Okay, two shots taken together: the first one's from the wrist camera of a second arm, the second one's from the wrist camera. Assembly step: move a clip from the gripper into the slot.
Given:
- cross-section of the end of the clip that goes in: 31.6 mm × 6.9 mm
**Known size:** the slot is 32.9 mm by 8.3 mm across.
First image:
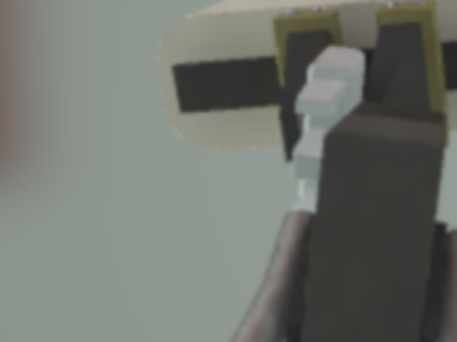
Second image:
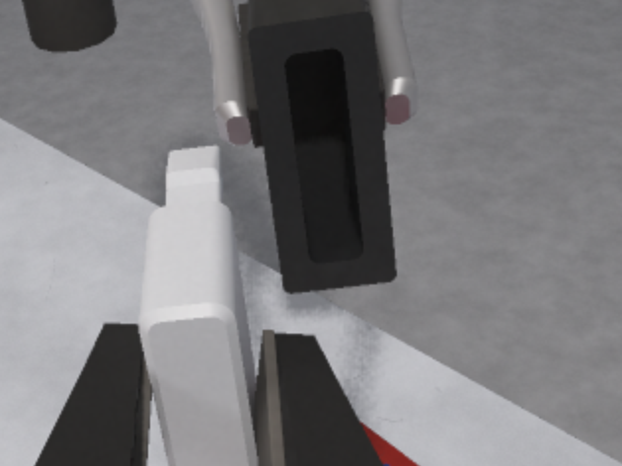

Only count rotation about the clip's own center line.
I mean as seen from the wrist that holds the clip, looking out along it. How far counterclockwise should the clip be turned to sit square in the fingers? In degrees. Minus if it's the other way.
-12.0

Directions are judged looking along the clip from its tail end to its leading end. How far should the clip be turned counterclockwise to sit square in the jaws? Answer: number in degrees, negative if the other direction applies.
-12.0

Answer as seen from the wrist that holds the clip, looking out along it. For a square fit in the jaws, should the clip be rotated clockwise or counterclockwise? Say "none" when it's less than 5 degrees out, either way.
Clockwise
